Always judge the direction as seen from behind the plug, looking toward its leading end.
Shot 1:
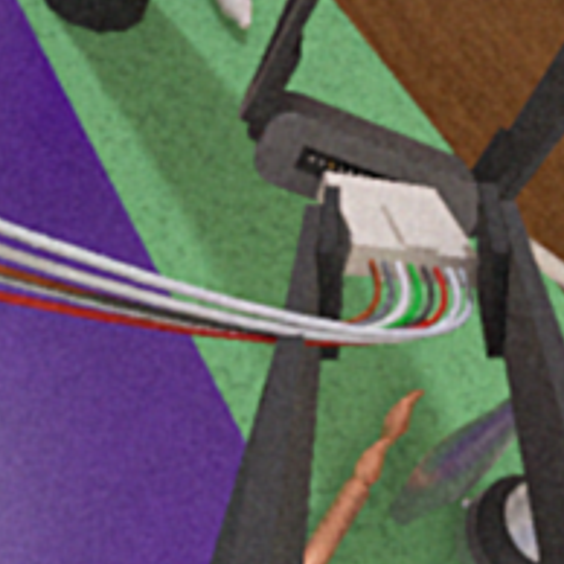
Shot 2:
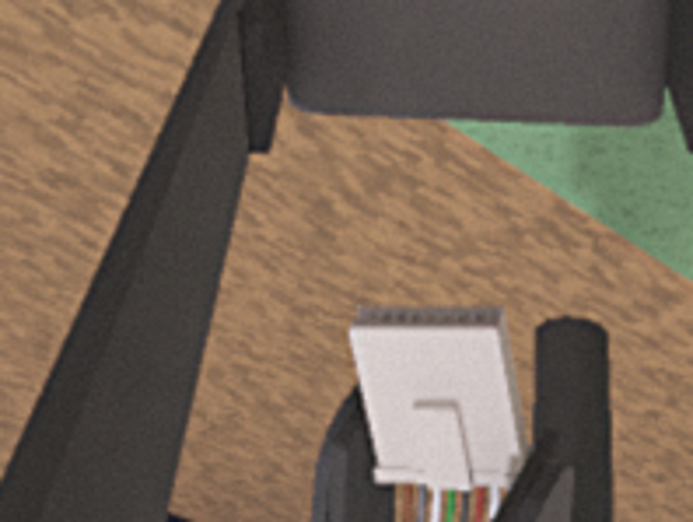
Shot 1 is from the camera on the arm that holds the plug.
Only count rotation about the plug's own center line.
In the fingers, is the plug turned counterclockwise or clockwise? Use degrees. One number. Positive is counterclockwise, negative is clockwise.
-16.7
